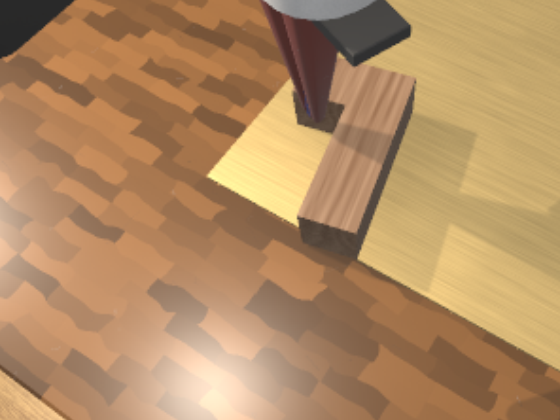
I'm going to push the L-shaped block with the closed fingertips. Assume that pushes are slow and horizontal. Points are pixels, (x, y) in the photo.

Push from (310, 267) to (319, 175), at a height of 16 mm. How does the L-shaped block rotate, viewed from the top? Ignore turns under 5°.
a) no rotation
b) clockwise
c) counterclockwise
b
